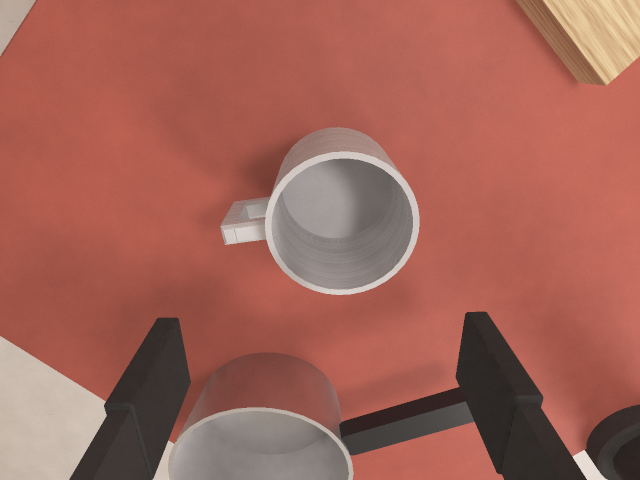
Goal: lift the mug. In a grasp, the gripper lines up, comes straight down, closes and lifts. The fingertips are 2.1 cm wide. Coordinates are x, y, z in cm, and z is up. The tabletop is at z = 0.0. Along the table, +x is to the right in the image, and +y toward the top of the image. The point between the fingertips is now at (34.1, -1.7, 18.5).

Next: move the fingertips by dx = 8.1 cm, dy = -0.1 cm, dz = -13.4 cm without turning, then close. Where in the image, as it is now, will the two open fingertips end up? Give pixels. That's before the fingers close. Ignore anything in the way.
(389, 203) and (524, 200)

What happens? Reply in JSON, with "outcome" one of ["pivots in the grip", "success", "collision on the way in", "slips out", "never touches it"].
{"outcome": "success"}
